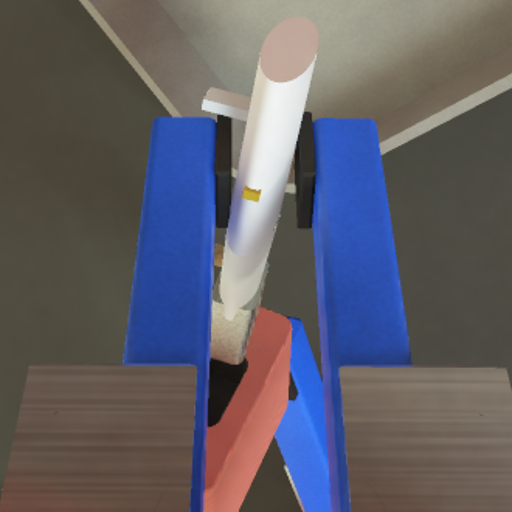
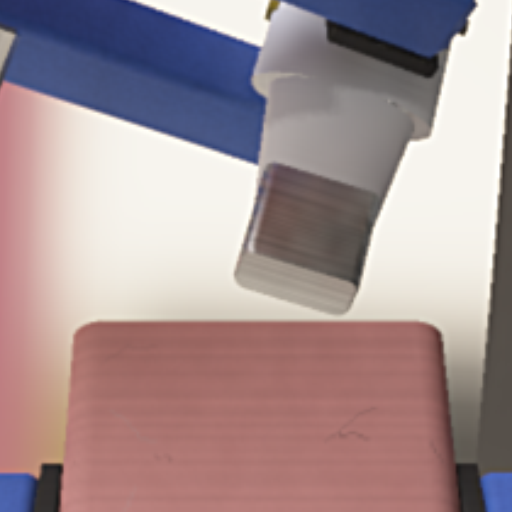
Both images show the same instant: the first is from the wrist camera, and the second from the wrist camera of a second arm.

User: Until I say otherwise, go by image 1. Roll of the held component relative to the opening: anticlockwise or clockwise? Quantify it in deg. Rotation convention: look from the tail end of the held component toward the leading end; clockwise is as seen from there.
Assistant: 10.7 degrees anticlockwise
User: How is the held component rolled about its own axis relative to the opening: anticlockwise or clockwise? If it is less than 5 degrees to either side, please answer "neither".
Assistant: anticlockwise
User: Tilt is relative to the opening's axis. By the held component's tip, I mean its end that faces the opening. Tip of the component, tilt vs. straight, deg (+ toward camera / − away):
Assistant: 10.1°
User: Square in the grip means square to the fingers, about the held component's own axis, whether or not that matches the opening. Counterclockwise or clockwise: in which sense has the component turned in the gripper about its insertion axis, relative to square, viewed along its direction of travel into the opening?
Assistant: Clockwise
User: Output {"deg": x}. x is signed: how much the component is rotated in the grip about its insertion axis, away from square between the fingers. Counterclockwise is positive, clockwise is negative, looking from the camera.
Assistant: {"deg": -12.7}
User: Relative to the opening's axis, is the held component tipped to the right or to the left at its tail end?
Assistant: right
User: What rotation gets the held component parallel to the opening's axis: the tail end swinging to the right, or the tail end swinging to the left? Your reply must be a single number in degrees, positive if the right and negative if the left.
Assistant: -10.0
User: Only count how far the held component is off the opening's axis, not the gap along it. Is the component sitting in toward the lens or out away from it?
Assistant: out
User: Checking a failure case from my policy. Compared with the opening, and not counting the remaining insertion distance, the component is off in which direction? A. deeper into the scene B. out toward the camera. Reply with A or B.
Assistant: A
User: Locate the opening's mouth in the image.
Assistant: [209, 383]
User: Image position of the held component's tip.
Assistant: [229, 334]
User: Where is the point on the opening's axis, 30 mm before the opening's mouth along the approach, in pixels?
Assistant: [204, 284]
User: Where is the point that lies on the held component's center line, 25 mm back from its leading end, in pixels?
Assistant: [251, 227]
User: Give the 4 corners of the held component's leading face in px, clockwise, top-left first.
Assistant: [218, 304], [256, 315], [240, 366], [199, 355]
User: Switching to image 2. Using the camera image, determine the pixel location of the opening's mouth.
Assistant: [256, 371]
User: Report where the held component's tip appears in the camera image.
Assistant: [294, 284]
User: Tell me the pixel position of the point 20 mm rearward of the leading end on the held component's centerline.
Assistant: [329, 155]
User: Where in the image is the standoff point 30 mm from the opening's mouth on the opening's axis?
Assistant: [253, 178]
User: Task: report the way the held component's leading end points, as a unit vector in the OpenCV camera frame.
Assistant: [-0.23, 0.85, -0.47]
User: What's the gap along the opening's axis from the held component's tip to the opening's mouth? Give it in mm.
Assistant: 11 mm
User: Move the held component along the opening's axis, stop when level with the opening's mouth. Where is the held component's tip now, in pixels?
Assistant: [297, 360]
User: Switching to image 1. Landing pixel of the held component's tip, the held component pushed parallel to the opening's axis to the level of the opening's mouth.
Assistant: [229, 368]
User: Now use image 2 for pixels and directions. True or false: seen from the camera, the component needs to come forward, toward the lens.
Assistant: False
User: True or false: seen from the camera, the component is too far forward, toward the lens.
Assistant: True
